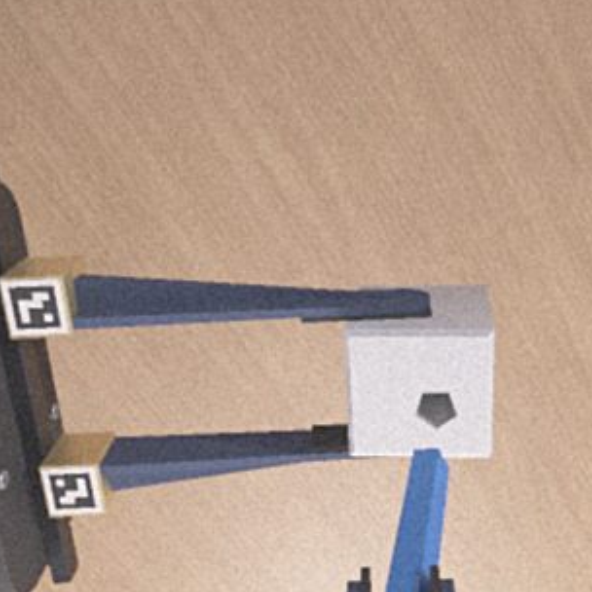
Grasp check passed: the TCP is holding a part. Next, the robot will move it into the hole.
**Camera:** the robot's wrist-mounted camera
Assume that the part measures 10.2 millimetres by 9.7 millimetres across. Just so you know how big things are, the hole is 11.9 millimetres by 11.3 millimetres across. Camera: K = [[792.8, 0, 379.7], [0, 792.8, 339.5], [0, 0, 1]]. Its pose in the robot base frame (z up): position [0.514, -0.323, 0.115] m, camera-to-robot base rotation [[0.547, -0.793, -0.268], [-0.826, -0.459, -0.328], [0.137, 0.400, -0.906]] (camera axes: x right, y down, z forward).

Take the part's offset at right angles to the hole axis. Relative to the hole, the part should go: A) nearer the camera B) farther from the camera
A
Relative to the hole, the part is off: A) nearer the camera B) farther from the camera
B
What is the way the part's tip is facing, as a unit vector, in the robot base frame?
[0.12, -0.25, -0.96]
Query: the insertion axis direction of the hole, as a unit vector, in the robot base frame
[0.09, -0.20, -0.98]
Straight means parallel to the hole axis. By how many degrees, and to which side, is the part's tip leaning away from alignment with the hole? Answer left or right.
3 degrees, right
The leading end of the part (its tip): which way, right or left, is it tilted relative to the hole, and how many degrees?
Right, 3°
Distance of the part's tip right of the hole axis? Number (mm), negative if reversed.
-1.4
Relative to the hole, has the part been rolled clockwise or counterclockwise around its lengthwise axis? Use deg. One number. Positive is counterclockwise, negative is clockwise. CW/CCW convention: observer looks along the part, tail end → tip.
7
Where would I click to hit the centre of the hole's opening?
(436, 409)
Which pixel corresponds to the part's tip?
(428, 463)
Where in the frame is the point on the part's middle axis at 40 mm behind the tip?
(411, 566)
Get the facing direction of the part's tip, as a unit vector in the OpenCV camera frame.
[0.14, -0.37, 0.92]
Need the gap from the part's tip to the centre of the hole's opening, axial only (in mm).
26.6 mm
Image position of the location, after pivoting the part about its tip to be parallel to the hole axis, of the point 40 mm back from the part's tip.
(423, 567)
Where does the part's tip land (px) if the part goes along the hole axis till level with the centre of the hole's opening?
(430, 414)
